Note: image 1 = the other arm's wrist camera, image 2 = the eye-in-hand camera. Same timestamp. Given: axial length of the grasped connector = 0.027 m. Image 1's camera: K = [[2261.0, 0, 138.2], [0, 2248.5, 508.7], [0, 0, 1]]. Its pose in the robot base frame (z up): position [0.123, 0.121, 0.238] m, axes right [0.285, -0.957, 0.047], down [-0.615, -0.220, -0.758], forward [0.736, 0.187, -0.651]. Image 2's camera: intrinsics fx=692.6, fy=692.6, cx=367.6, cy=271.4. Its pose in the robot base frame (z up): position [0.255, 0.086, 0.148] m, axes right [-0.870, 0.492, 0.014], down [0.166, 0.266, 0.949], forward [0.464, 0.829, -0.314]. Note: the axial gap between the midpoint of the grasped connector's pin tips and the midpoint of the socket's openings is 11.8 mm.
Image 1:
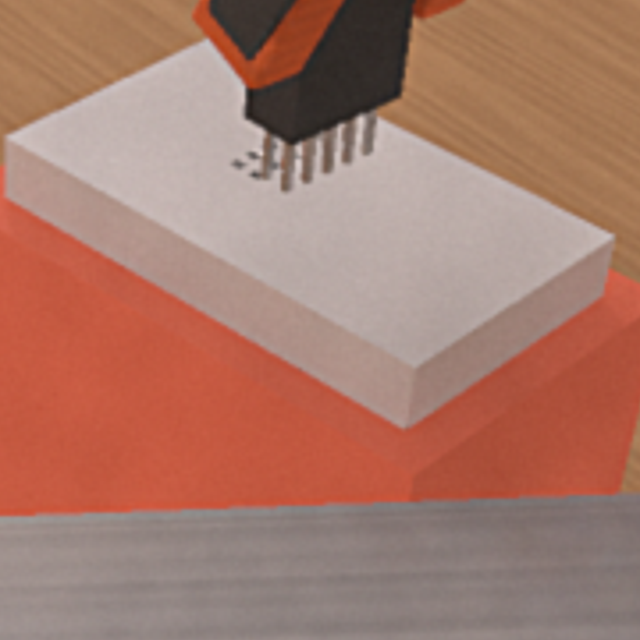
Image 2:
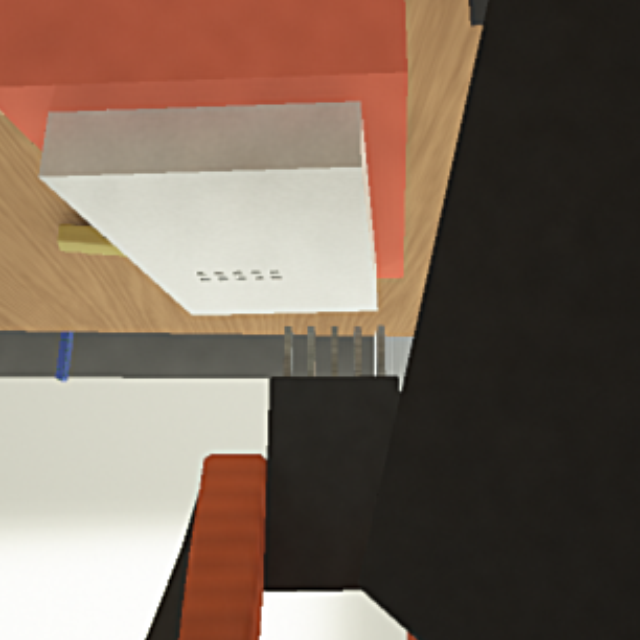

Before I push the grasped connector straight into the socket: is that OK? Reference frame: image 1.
Not yet. Turn the grasped connector 5 deg counterclockwise, as seen from its tail end. Shift the grasped connector 3.5 mm left and 21.3 mm away from the camera. Then guide it straight in.
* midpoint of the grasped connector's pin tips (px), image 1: (316, 165)
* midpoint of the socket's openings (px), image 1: (281, 150)
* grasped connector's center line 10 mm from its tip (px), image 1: (327, 67)
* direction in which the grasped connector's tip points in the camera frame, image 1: [-0.05, 0.76, 0.65]
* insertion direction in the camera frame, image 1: [-0.05, 0.76, 0.65]
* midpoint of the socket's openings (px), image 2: (238, 275)
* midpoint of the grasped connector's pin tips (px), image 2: (334, 329)
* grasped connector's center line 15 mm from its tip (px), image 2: (334, 468)
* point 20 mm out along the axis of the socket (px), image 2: (232, 421)
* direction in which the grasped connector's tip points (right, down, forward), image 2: [-0.02, -0.95, 0.31]
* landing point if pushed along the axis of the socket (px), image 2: (334, 231)
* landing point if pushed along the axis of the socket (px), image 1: (304, 273)
